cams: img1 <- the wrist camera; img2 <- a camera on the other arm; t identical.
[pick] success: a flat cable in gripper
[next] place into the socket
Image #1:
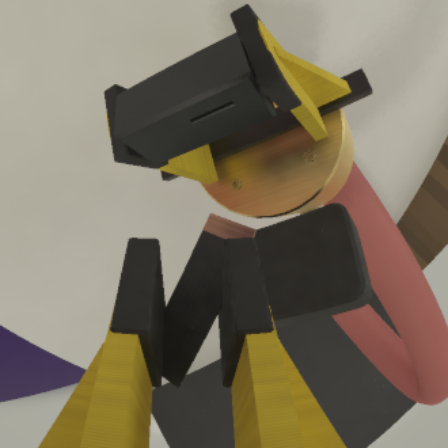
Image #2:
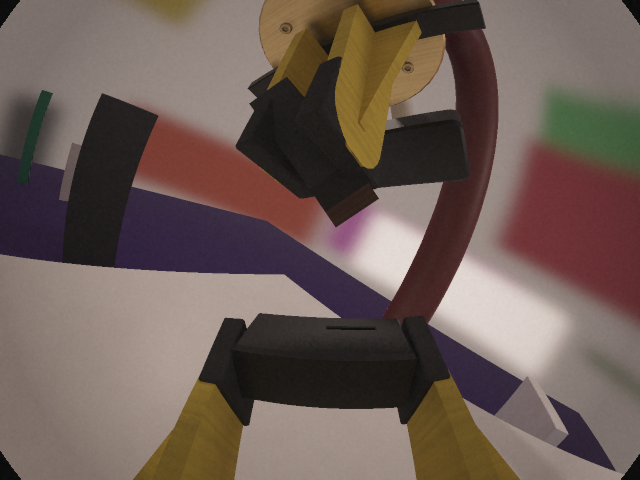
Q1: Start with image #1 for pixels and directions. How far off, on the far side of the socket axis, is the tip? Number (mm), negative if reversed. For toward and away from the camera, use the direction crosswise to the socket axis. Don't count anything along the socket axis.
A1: 1.5

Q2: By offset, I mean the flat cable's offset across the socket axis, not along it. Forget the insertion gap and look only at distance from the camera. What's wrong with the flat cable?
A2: Too far from the camera.

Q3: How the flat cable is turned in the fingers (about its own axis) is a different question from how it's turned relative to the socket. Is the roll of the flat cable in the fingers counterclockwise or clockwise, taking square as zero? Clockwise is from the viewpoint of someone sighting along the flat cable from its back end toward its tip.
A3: counterclockwise

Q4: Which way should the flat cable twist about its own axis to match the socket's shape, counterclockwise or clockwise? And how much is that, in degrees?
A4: counterclockwise, 2°

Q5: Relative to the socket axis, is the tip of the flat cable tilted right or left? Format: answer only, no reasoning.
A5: right

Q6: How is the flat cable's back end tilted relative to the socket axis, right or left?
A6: left

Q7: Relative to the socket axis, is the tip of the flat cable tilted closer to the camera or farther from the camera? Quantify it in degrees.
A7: closer, 13°

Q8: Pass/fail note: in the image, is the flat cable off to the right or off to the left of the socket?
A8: Off to the right

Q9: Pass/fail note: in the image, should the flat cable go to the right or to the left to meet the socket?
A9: To the left
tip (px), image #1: (232, 221)
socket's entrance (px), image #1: (211, 112)
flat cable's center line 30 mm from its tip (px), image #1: (170, 349)
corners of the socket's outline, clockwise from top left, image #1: (189, 120), (231, 101), (234, 104), (192, 123)
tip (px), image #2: (357, 213)
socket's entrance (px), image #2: (351, 328)
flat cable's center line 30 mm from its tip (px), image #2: (281, 107)
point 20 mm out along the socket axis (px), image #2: (355, 247)
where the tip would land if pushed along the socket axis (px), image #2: (352, 331)
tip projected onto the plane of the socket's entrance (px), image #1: (215, 116)

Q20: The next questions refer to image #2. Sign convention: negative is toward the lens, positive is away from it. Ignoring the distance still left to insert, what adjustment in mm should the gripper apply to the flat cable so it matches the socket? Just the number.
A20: 1.6

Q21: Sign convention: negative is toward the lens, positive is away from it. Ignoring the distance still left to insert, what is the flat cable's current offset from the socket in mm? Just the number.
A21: -1.6
